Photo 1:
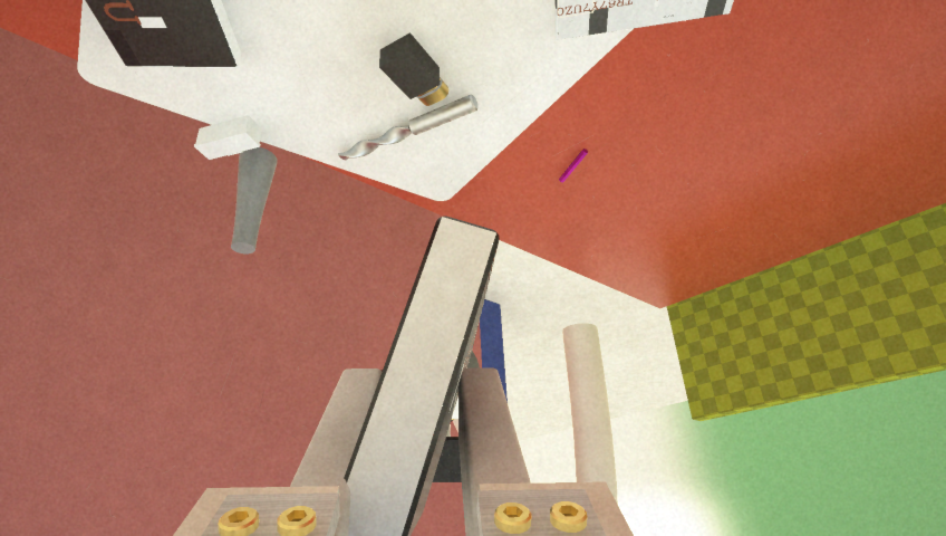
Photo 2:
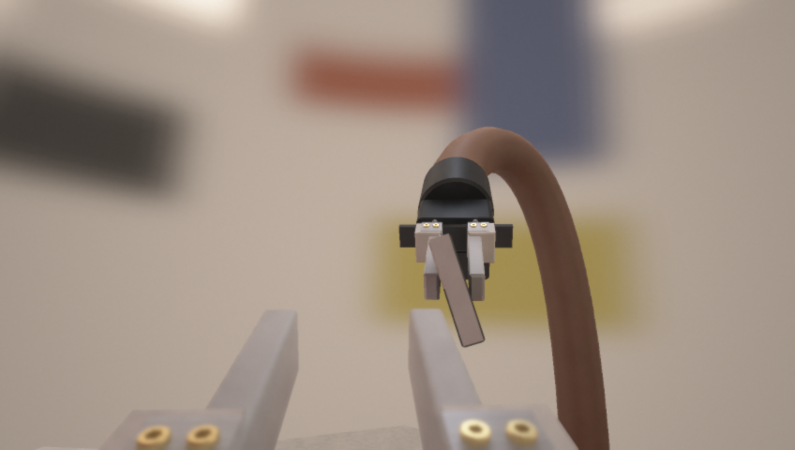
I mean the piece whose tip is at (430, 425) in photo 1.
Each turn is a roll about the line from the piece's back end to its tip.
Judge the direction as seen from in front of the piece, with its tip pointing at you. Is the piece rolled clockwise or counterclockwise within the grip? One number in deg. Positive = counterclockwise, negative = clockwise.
+18
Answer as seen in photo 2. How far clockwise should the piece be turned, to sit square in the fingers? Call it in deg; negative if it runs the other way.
+18
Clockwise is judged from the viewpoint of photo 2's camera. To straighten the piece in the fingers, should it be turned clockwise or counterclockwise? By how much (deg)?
Clockwise, 18°
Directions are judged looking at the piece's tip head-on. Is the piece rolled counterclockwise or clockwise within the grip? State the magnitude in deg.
Counterclockwise, 18°
